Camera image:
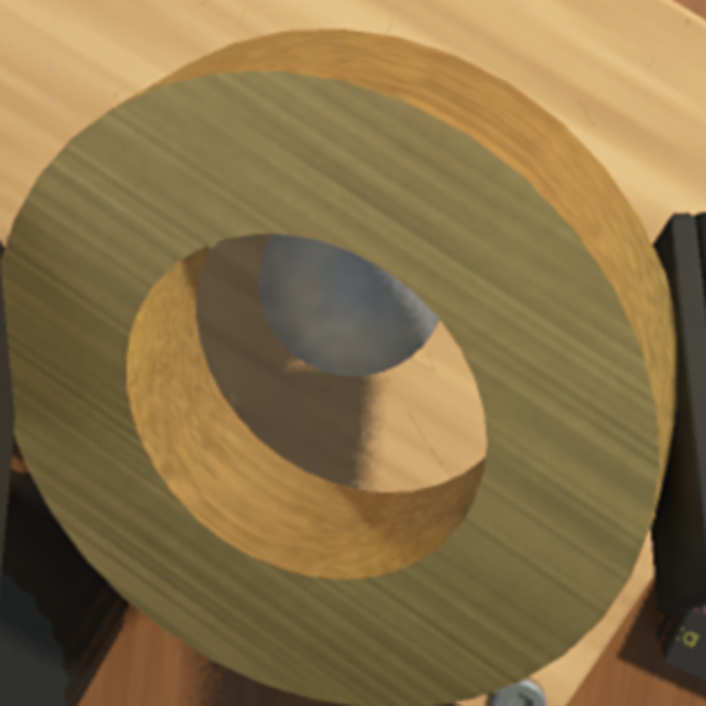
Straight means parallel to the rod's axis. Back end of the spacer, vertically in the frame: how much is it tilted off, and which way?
14°, down

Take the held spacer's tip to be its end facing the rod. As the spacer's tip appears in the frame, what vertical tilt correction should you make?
Tip tilted down

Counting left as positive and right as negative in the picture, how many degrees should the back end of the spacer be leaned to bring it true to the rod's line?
-15°

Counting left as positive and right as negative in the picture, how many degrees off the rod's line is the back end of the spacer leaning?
15°

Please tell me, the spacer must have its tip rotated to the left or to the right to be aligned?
To the left.

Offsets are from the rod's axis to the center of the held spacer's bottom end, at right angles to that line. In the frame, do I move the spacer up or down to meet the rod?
up

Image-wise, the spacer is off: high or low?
Low

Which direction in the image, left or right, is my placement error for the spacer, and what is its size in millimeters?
Right, 2 mm

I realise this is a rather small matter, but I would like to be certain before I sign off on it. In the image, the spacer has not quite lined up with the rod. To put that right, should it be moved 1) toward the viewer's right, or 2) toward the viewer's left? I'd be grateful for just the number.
2

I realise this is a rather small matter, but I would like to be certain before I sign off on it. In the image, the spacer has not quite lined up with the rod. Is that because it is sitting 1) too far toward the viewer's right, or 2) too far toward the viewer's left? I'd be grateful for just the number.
1
